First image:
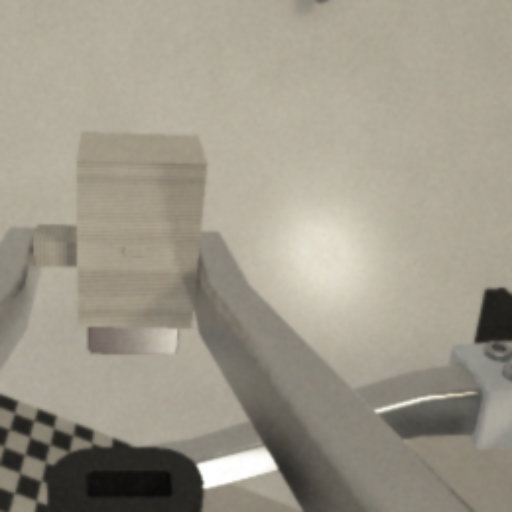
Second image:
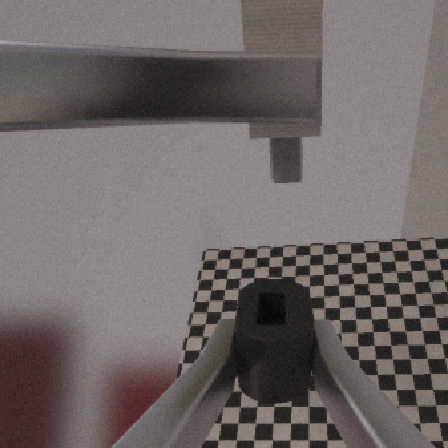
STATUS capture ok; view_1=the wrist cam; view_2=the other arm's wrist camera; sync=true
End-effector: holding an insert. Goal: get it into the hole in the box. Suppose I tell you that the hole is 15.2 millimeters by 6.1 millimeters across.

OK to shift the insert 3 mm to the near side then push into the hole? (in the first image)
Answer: Not yet. Tilt the insert's back end 3° to the far side, pivoting on its tip. Then make that move, and guide it straight in.
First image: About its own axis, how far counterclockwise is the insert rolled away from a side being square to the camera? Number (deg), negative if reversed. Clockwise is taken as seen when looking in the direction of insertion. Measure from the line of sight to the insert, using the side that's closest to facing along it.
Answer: +2
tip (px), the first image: [132, 344]
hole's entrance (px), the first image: [129, 482]
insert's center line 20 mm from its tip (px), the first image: [137, 238]
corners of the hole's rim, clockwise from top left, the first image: [88, 469], [169, 469], [172, 495], [86, 495]
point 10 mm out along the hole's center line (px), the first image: [131, 440]
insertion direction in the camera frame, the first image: [-0.04, 0.90, 0.43]
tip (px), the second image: [286, 174]
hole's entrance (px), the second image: [271, 306]
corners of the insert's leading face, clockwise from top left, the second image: [272, 168], [298, 167], [301, 182], [271, 183]
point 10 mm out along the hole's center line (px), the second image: [271, 264]
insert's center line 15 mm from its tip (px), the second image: [283, 84]
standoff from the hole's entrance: 28 mm
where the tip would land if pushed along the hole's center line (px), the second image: [284, 306]
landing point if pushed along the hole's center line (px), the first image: [127, 470]
